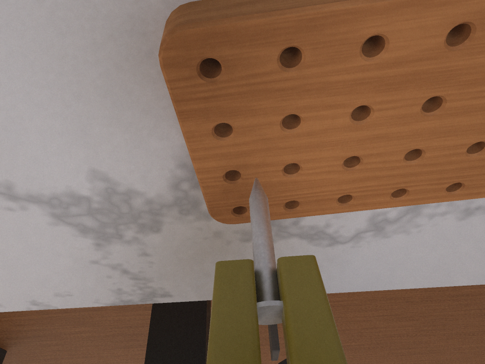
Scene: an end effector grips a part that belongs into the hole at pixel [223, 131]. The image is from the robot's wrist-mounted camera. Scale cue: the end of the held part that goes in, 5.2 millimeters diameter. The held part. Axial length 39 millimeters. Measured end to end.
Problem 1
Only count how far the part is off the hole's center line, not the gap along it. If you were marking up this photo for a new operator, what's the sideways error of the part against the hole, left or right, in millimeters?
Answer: Right, 9.4 mm
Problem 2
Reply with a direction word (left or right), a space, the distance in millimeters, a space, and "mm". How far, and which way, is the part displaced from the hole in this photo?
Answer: right 9.4 mm
